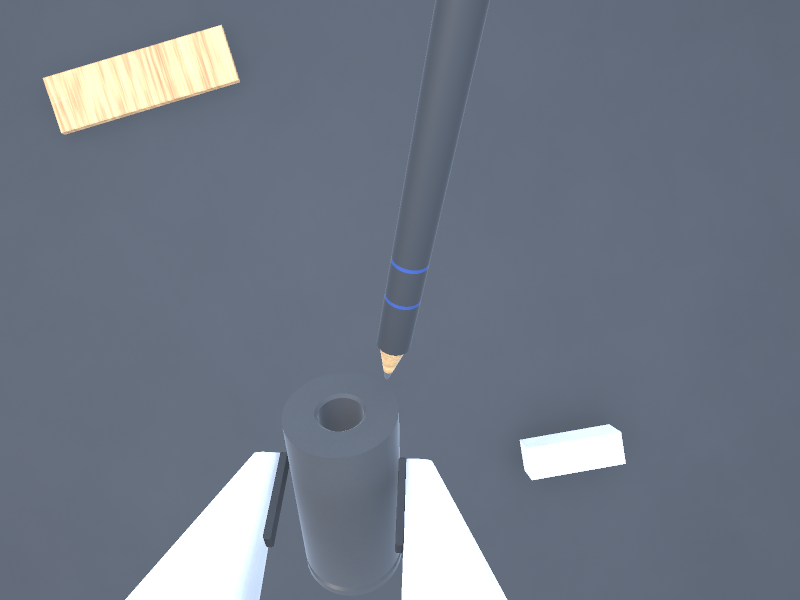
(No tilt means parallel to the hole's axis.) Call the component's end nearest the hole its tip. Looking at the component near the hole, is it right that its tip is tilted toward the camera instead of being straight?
No
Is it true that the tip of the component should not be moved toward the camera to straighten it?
No
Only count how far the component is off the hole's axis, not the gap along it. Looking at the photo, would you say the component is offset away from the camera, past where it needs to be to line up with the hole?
Yes
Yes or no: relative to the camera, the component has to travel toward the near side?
Yes
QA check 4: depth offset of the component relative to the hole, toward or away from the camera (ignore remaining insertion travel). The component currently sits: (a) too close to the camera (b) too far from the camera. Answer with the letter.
b
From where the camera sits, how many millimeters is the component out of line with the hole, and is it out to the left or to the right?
10.2 mm, to the right
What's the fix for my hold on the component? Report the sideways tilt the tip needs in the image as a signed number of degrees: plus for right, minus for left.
9°
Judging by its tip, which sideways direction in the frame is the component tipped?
Left
